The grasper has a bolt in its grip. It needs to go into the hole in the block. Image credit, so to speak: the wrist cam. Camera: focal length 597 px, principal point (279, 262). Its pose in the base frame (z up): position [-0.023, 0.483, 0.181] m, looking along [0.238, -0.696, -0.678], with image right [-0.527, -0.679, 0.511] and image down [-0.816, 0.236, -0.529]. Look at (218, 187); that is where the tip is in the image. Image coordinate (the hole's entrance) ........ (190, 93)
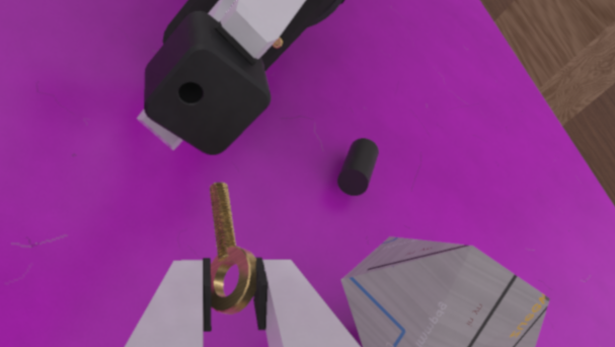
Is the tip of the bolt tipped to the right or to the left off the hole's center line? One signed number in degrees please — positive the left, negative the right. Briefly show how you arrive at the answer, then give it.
Tip at (218, 187)
30 mm back along its center line: (231, 288)
If it were straight, that would be at (227, 271)
The difference has a component of 3.2 px to the right
At about 4.29 px/mm, that's 3.2 / 4.29 = 0.7 mm
Its rear end leans asin(0.7 / 30) = 1° that way, so its tip points to the left
Final answer: 1
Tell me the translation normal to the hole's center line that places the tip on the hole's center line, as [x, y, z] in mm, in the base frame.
[12.1, 13.0, 21.6]
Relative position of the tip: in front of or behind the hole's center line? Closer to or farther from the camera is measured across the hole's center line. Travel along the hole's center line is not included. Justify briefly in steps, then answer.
Tip at (218, 187), hole at (190, 93)
Gap along the axis ≈ 0.7 mm
Pushed straight in, it lands at (218, 185)
Its miss has a component of 93.2 px away from the viewer
Scale that way ≈ 3.37 px/mm
Offset = 93.2 / 3.37 = 27.7 mm
Final answer: behind
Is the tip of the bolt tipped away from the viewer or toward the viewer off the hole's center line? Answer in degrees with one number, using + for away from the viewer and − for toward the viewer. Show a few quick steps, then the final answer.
Tip at (218, 187)
30 mm back along its center line: (231, 288)
If it were straight, that would be at (227, 271)
The difference has a component of 20.2 px away from the viewer
At about 2.81 px/mm, that's 20.2 / 2.81 = 7.2 mm
Its rear end leans asin(7.2 / 30) = 14° that way, so its tip points toward the viewer
Final answer: -14
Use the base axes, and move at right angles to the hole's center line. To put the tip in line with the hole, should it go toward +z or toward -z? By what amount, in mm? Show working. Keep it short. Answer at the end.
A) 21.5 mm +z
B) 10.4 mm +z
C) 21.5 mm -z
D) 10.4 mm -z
Move to the right ≈ -4.7 mm, along [-0.42, -0.77, 0.48]
Move away from the viewer ≈ -27.6 mm, along [-0.37, -0.34, -0.86]
z: -4.7 × 0.48 + -27.6 × -0.86 = 21.5 mm
Final answer: A
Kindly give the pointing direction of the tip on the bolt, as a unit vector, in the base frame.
[0.90, -0.43, 0.06]
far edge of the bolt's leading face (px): (218, 192)
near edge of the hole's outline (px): (189, 82)
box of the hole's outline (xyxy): [178, 82, 202, 104]
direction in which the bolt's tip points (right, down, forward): [-0.15, -0.87, 0.47]
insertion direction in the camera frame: [-0.14, -0.73, 0.67]
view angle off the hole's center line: 31°
